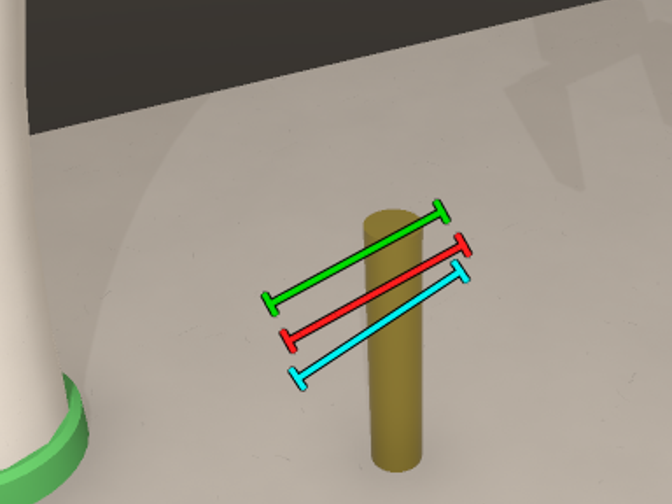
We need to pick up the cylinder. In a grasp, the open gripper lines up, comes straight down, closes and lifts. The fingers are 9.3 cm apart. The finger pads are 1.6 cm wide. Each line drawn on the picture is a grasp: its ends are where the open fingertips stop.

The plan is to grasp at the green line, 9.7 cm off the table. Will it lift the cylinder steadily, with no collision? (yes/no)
no
